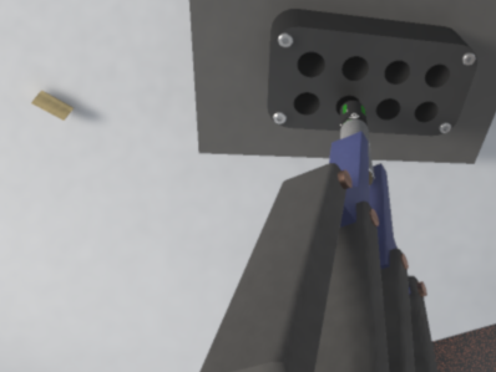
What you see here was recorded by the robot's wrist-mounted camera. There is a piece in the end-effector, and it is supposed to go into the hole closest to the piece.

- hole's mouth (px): (348, 106)
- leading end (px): (352, 111)
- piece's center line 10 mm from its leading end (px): (353, 124)
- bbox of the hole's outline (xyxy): [335, 95, 361, 117]
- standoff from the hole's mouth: 6.7 mm
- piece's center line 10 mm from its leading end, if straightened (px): (356, 124)
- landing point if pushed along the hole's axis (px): (350, 103)

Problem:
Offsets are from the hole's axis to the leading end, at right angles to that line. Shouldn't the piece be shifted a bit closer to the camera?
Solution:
No

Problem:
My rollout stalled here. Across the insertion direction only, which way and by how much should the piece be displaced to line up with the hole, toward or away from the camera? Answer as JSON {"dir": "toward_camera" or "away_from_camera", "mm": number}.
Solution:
{"dir": "away_from_camera", "mm": 1.5}

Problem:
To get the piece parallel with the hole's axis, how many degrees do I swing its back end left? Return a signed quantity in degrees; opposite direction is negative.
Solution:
-5
